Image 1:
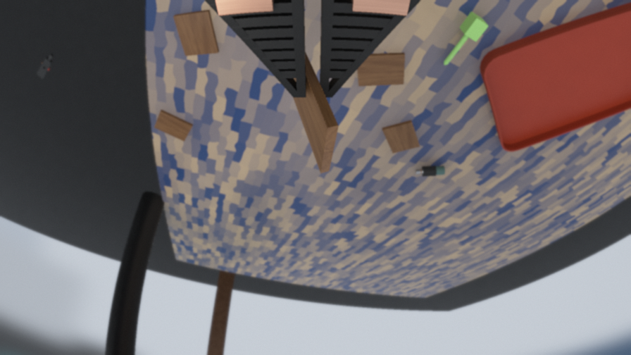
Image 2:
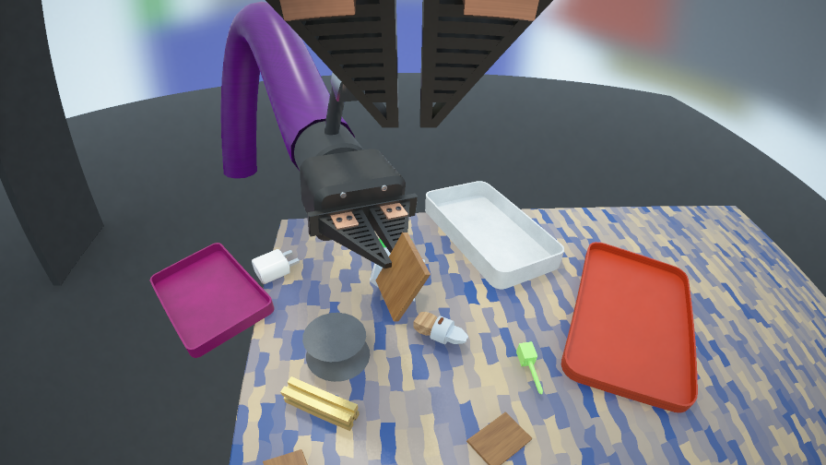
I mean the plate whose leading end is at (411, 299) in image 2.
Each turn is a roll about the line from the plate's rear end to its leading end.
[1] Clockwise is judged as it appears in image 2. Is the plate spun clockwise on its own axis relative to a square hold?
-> yes
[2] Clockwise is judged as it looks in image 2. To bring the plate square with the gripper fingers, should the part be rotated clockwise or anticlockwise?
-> anticlockwise
